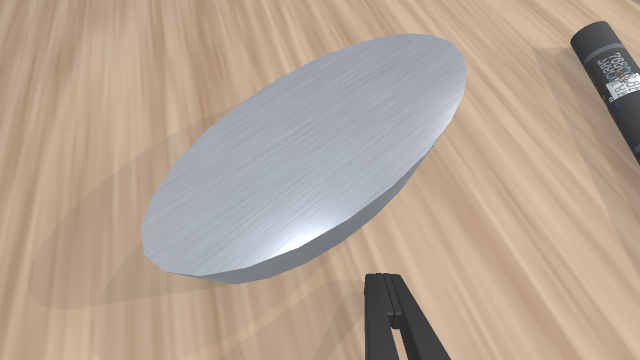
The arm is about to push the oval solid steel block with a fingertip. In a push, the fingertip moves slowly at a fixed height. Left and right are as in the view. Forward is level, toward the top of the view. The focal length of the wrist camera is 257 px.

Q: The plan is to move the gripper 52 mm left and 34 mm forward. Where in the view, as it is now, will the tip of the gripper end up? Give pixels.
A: [251, 194]

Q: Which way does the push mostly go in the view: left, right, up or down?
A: left

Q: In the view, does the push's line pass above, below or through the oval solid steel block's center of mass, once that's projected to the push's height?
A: Below it

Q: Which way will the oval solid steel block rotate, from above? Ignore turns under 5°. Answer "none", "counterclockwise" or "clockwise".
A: clockwise

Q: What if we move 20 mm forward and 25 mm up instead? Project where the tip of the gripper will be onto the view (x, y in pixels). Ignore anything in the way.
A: [391, 203]

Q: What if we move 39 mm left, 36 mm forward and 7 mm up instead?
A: [280, 182]

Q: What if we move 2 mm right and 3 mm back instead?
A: [387, 290]
